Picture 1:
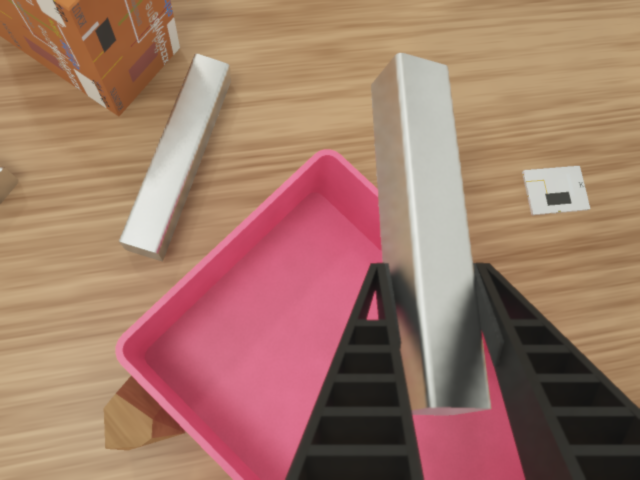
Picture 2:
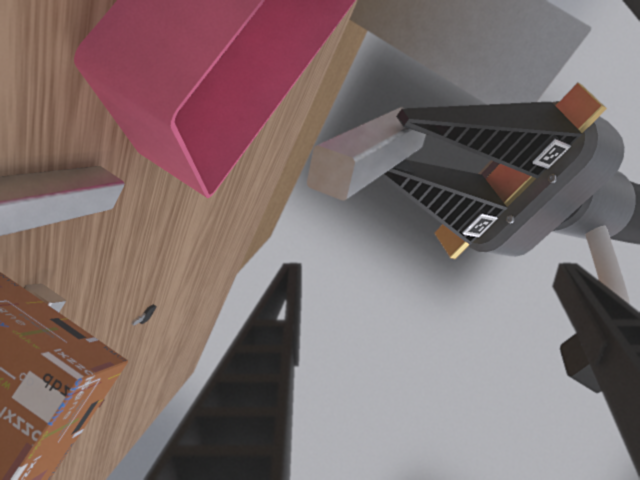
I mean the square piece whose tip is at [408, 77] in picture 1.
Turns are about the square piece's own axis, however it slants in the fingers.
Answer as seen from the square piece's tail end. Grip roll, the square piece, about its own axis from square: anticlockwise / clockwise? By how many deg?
23° clockwise

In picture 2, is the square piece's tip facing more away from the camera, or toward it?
toward

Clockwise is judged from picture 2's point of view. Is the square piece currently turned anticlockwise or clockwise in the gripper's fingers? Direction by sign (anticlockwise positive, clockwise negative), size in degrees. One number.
23

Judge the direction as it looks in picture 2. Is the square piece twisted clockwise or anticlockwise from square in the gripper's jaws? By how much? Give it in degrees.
23° anticlockwise

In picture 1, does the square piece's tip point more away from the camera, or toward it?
away

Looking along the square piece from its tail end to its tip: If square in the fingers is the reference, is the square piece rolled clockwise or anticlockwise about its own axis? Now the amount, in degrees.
23° clockwise
